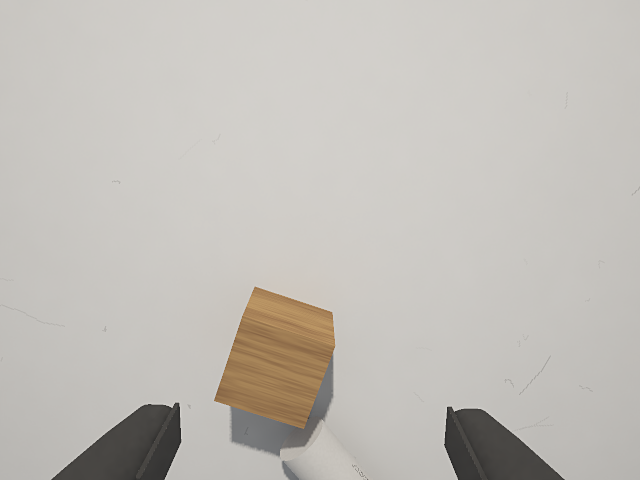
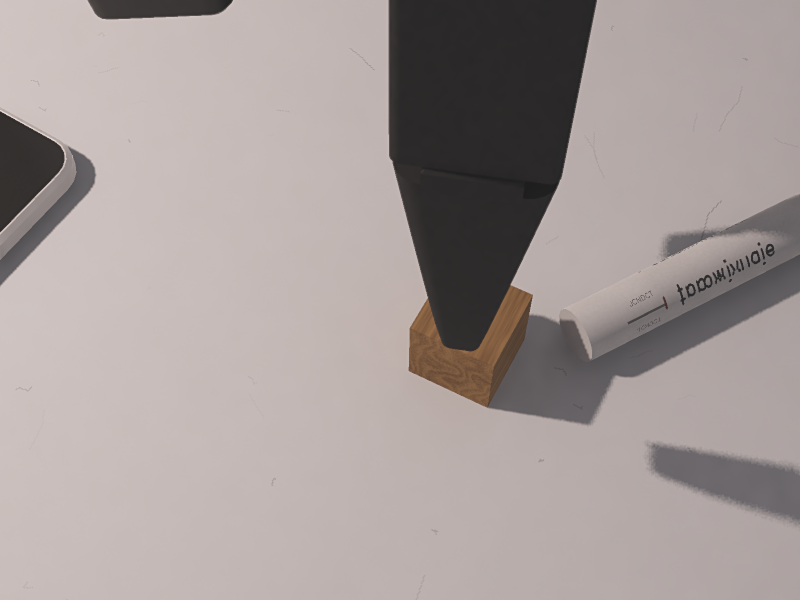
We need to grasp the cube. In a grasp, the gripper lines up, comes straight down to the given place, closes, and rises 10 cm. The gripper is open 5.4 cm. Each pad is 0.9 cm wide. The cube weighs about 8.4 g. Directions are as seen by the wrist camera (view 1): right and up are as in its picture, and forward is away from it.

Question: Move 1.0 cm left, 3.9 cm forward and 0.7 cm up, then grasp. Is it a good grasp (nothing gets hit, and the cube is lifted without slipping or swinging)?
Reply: Yes

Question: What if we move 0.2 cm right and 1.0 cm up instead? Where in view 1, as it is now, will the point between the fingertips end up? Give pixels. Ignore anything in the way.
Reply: (324, 374)

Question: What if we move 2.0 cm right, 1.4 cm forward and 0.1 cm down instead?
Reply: (401, 405)

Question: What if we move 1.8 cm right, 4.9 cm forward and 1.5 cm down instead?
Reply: (373, 412)
